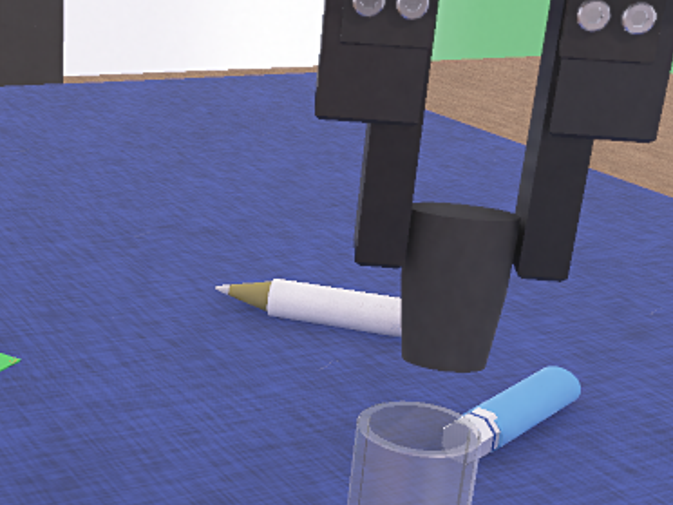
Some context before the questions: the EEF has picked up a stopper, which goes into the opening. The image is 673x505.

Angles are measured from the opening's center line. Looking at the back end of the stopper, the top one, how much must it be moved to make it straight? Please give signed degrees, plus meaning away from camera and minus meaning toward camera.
-8°

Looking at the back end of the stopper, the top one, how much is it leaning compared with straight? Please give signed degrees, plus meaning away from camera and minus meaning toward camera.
+8°

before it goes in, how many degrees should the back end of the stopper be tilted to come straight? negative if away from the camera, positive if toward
+8°

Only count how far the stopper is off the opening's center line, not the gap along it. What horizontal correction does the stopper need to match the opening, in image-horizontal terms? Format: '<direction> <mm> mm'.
left 3 mm
